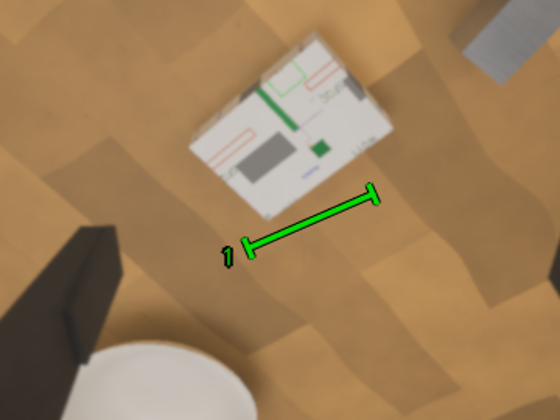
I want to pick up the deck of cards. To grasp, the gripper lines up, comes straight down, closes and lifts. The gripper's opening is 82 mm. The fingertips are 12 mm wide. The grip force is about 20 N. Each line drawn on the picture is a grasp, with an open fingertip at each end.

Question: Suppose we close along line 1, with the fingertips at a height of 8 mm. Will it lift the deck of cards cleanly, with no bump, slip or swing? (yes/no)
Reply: no
